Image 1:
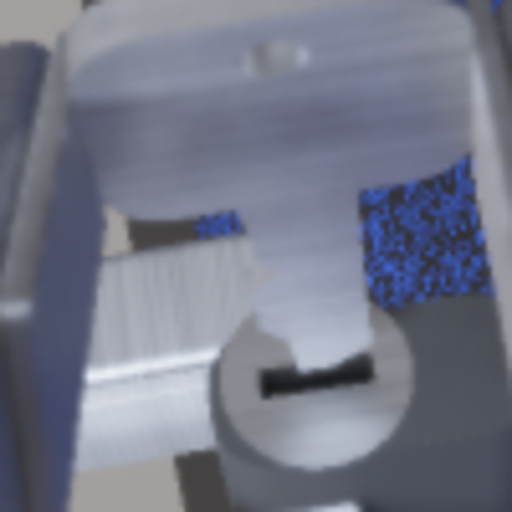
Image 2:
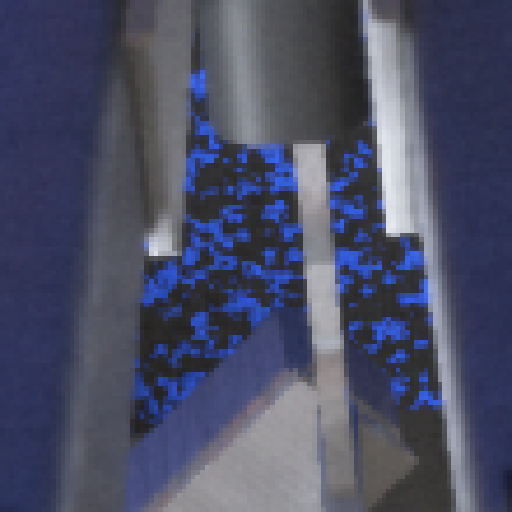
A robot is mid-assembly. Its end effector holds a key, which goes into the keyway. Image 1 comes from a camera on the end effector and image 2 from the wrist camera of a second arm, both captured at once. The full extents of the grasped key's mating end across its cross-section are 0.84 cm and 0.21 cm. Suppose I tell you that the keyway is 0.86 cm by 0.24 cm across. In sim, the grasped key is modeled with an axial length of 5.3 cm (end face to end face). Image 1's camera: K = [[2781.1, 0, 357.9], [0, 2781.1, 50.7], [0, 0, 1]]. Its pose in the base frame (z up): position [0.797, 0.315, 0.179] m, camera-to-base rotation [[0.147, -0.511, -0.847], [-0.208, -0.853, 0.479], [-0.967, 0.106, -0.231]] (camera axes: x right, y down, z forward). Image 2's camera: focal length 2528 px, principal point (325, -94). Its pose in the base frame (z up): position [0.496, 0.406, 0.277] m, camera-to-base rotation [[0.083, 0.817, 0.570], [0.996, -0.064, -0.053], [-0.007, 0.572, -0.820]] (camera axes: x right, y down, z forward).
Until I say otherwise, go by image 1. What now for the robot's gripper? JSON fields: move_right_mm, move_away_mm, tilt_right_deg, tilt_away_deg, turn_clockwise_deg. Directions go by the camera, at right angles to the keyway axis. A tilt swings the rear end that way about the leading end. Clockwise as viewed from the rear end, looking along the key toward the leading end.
{"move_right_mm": 0.0, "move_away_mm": 0.0, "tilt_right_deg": 0, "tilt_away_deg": 0, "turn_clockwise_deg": 0}

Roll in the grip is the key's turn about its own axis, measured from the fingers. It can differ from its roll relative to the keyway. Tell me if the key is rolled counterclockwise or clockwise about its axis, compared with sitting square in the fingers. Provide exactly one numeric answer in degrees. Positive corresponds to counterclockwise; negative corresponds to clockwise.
4
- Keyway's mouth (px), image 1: (316, 376)
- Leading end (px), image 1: (313, 355)
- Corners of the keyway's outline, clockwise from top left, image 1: (256, 370), (371, 352), (376, 381), (261, 400)
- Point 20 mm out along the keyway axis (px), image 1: (301, 264)
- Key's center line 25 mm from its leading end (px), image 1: (292, 206)
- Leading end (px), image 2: (307, 135)
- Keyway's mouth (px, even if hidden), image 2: (303, 87)
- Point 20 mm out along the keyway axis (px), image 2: (325, 324)
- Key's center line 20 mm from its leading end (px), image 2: (330, 368)
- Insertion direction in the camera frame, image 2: [-0.08, -0.91, -0.40]
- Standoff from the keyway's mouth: 4 mm
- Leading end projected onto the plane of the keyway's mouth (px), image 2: (303, 87)
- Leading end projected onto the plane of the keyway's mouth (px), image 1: (316, 375)
